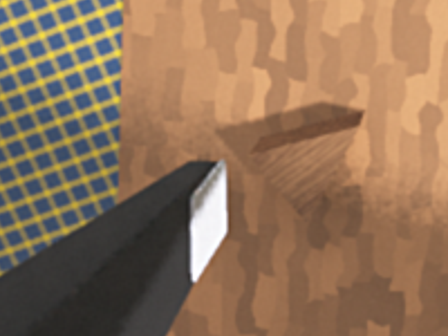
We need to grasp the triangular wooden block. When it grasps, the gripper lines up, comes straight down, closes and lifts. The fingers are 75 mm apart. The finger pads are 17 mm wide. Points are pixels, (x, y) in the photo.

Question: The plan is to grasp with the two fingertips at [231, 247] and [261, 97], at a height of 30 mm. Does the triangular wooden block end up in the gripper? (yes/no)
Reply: no
